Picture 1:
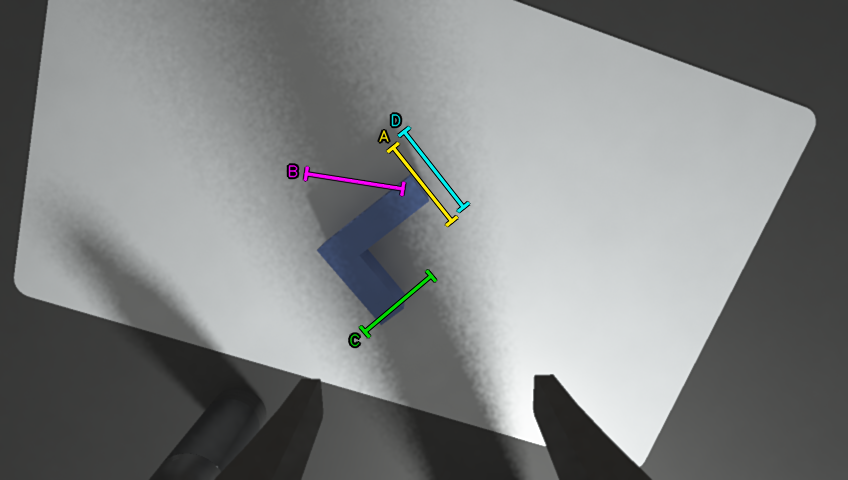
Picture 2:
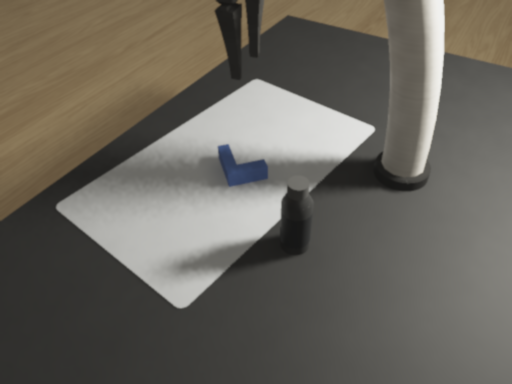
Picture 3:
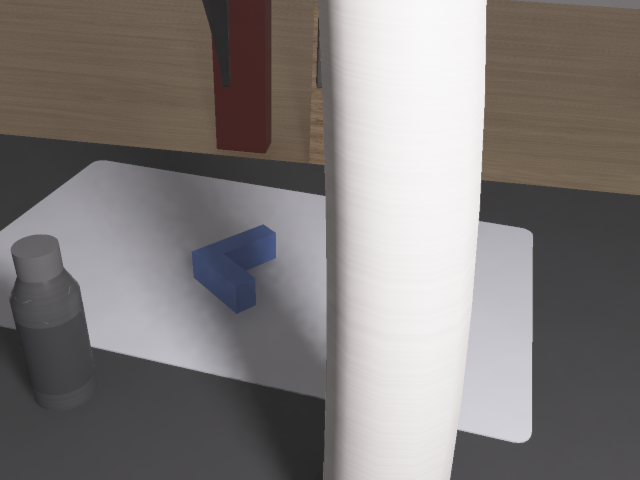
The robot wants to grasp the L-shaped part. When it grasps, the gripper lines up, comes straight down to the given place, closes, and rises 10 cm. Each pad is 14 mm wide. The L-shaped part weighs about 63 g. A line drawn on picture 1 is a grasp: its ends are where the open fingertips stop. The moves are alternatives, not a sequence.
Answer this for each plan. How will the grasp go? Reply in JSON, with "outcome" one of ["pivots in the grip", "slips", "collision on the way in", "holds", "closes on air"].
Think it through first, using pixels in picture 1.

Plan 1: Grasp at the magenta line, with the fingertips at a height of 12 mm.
Open fingertips: (306, 173) and (402, 188)
Way in: a finger hits the L-shaped part at (402, 182).
Answer: {"outcome": "collision on the way in"}

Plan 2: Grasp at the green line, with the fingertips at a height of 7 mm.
Open fingertips: (364, 331) and (431, 275)
Way in: clear.
The fingers overlap it by 21 mm from their tips.
Width at the pads: 19 mm
Once gripped, the pads press on it head-on.
Weight: about 63 g
Center of mass: (373, 246), 46 mm horizontally from the middle of where it's gripped
The pads can hold that.
Answer: {"outcome": "holds"}
